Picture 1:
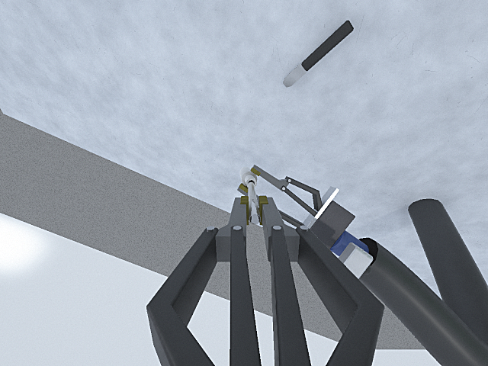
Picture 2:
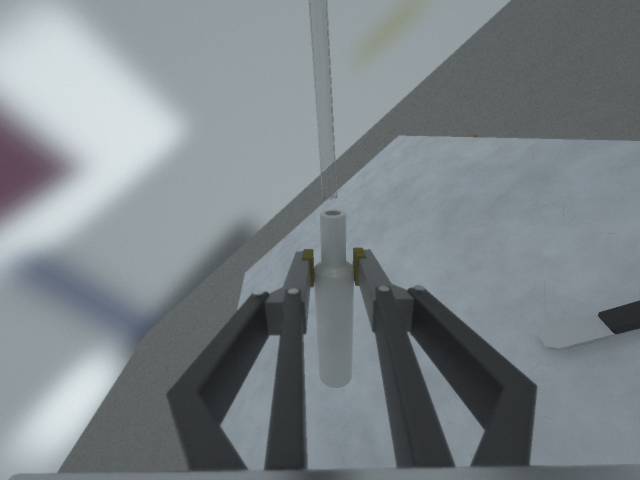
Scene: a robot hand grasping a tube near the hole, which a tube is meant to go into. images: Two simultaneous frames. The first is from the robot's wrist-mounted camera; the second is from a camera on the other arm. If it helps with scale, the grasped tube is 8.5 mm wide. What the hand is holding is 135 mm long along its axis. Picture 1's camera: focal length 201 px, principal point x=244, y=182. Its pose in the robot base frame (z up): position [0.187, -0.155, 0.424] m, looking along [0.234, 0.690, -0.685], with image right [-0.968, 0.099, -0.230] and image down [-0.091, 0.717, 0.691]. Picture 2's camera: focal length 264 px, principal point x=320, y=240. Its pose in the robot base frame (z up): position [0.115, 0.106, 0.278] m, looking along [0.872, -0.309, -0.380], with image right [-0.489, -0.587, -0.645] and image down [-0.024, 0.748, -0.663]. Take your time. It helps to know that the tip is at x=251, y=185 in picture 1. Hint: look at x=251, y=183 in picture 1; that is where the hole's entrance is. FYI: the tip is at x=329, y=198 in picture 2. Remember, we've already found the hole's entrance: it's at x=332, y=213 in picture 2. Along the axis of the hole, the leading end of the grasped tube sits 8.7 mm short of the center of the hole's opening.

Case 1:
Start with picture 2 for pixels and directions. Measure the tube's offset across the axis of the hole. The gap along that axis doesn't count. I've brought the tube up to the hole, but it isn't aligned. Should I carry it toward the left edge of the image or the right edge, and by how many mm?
The right edge, 1.6 mm
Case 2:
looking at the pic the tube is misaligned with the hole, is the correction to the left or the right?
to the right
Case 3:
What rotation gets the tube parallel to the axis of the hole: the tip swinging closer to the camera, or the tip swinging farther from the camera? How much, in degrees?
3.1 deg farther
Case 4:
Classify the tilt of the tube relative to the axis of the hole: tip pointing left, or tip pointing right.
right
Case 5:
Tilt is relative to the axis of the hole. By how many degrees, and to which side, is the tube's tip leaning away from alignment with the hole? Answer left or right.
2.3 degrees, right
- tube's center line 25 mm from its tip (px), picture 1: x=251, y=188
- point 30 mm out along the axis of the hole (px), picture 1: x=253, y=187
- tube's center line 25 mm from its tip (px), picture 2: x=327, y=151
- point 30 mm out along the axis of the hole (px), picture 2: x=332, y=158
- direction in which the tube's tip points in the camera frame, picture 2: [0.07, 0.94, 0.33]
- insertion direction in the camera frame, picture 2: [0.03, 0.92, 0.39]
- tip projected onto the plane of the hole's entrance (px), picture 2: x=330, y=212
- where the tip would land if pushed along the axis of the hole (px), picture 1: x=250, y=183
